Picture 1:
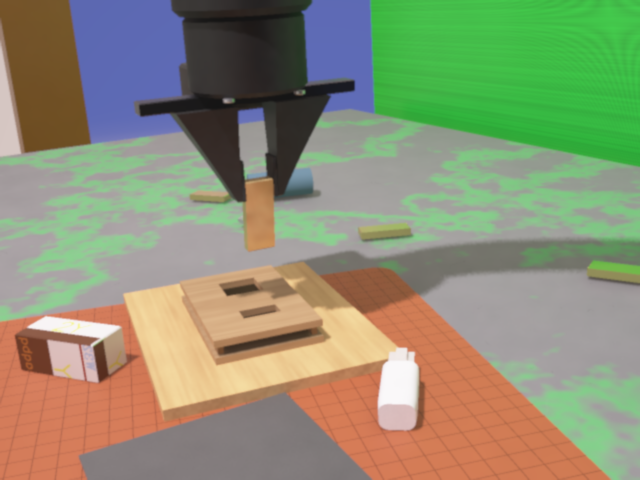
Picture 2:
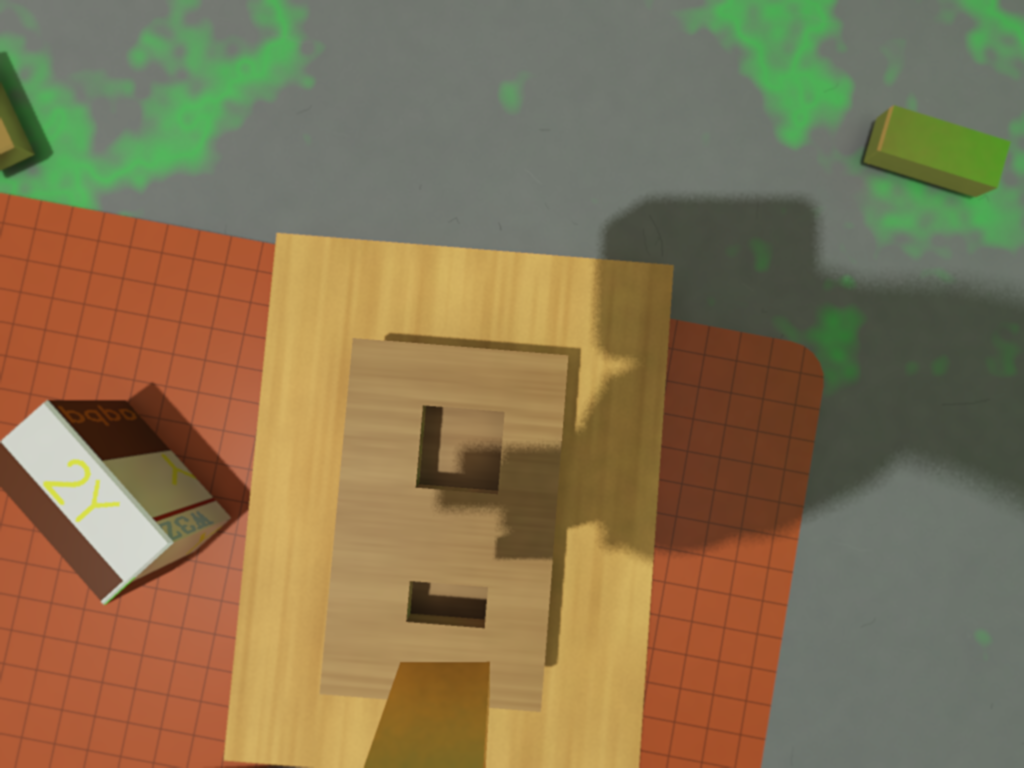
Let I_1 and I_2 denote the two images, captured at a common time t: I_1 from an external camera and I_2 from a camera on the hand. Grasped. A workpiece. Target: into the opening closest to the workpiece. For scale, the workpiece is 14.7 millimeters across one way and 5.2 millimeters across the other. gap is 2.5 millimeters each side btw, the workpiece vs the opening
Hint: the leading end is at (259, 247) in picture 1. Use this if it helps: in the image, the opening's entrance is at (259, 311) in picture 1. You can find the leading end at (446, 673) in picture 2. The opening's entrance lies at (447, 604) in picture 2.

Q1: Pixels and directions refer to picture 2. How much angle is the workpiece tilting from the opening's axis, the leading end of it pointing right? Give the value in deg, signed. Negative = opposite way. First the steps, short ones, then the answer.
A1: Leading end at (446, 673)
10 mm back along its center line: (434, 734)
If it were straight, that would be at (433, 725)
The difference has a component of 2.5 px right
At about 7.17 px/mm, that's 2.5 / 7.17 = 0.3 mm
Its back end leans asin(0.3 / 10) = 2° that way, so its leading end points left
=> -2
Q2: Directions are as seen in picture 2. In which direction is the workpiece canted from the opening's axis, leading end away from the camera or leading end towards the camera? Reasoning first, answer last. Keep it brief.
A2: If it were straight, the workpiece would be seen about 36° from end-on
It's seen about 43° from end-on
Its back end leans 43 - 36 = 7° away from the camera, so its leading end points towards the camera
=> towards
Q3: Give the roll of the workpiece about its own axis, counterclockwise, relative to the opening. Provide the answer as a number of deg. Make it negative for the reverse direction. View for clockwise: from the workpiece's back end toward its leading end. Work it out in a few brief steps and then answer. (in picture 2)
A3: Across its leading end, its midline runs from (405, 673) to (486, 673)
Matched to the opening, that would run from (405, 670) to (486, 676)
So it's rolled about 5° counterclockwise
=> 5
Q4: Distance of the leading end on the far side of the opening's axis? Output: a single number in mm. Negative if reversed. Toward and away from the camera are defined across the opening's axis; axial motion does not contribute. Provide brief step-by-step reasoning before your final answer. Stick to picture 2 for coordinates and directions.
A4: Picture 2: leading end at (446, 673), opening at (447, 604)
Picture 1: leading end at (259, 247), opening at (259, 311)
Let g be the gap along the axis, d the offset away from picture 2's camera, and s the offset to the right in picture 2
s ≈ 3.4 mm
In picture 2 it looks 9.4 mm out along the axis: 0.49 g + 0.87 d - 0.03 s = 9.4
In picture 1 it looks 32.0 mm out along the axis: 0.92 g - 0.39 d + 0.02 s = 32.0
Solving: g = 31.8 mm, d = -7.0 mm
=> -7.0
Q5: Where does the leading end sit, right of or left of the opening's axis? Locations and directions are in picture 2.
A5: right
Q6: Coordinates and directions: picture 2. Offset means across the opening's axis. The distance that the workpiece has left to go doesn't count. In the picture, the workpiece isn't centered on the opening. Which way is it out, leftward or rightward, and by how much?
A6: Rightward, 3.4 mm
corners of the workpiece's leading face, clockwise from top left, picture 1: (246, 248), (270, 244), (273, 246), (248, 251)
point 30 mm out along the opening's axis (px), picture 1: (254, 256)
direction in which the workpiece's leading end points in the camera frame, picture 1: [0.00, 0.91, 0.42]
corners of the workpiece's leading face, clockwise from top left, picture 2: (405, 662), (486, 662), (486, 683), (405, 684)
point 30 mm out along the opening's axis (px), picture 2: (417, 701)
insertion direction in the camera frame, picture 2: [0.00, 0.03, 1.00]
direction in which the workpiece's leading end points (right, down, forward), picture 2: [0.00, -0.10, 1.00]
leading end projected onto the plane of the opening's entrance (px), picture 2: (467, 580)
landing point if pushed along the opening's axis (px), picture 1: (264, 305)
